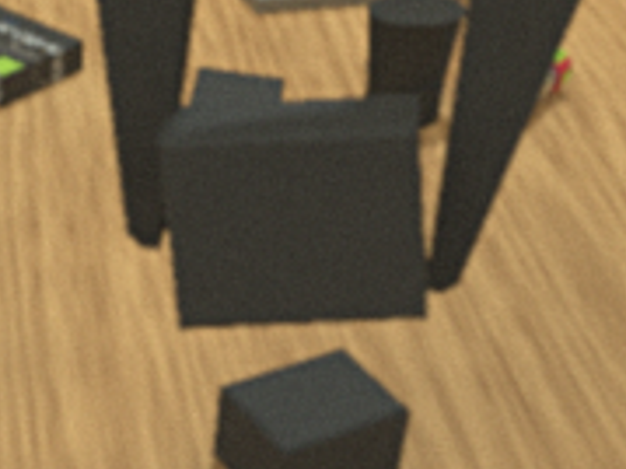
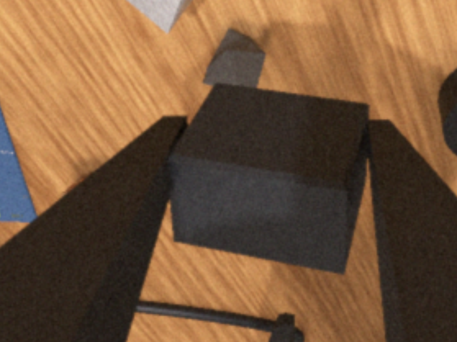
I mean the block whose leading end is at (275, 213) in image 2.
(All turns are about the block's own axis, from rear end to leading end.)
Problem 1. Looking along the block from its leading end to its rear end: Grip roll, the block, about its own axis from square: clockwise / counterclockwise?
Counterclockwise
